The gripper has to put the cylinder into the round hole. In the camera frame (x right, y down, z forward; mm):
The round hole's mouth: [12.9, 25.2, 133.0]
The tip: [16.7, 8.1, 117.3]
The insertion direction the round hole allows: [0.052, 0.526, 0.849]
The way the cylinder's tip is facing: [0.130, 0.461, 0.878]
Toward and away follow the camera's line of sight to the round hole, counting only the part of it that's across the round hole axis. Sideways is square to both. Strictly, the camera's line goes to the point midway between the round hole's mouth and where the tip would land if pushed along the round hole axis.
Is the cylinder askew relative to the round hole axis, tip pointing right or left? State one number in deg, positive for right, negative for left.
+4

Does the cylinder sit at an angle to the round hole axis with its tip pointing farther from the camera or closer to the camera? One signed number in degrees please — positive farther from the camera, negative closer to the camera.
+5

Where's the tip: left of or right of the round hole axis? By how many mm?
3.9 mm right

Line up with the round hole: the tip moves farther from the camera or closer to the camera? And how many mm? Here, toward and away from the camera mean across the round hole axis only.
7.0 mm closer
